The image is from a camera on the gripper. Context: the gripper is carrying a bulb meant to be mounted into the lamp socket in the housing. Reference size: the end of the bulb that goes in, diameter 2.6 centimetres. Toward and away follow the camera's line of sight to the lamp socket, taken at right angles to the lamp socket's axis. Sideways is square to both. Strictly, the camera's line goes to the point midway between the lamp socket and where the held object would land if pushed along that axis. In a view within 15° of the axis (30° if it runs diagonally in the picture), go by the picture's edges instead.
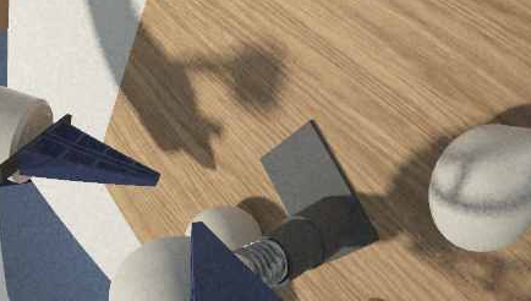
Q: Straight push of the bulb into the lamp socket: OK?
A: No. Tilt the bulb's back end 3.7° toward the bottom of the picture and 4.8° further from the camera, pivoting on its leading end. Shift the bulb 5.9 mm further from the camera. Then slide it straight in.

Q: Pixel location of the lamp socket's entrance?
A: [269, 262]

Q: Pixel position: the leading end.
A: [269, 261]

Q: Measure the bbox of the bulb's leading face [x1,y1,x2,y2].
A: [252, 240, 287, 281]

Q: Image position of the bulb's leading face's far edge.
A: [254, 269]

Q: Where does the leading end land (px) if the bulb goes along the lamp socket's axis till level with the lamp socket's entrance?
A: [275, 257]

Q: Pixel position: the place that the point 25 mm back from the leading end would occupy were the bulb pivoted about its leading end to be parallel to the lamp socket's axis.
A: [234, 280]

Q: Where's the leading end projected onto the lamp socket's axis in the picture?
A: [263, 266]
